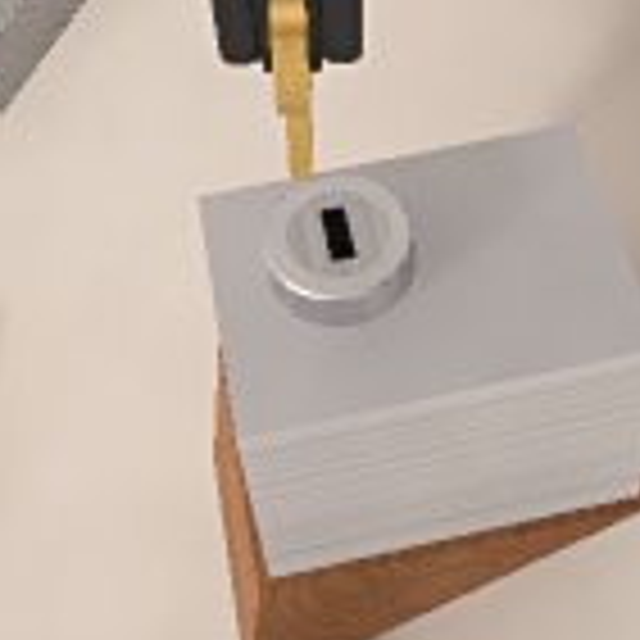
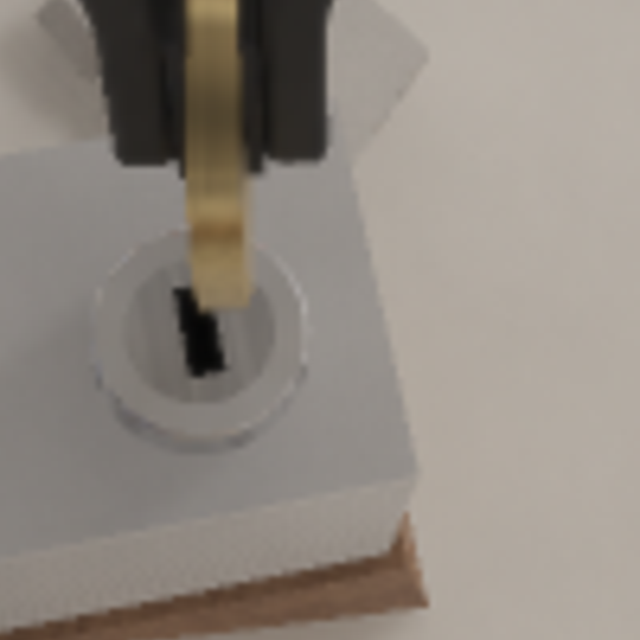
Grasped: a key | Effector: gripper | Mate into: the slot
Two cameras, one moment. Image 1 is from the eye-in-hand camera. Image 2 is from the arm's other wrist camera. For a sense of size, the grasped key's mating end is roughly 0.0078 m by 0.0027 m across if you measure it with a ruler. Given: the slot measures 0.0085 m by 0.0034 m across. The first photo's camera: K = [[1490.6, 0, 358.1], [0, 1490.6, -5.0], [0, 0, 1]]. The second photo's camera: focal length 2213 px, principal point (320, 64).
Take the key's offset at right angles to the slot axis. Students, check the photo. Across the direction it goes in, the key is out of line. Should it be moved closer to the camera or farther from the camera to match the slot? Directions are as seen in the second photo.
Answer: Closer
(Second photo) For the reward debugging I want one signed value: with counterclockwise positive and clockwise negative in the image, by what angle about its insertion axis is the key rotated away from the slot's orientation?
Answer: -11°
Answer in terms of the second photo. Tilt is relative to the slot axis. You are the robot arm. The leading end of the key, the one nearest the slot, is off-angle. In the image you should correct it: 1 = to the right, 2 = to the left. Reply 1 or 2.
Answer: 2
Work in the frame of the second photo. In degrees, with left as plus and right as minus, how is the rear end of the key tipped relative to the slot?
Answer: +3°
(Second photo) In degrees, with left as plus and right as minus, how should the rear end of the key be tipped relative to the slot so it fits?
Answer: -3°
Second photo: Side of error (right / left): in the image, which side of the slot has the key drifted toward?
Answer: Right
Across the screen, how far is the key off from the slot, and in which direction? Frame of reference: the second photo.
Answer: 3.2 mm to the right
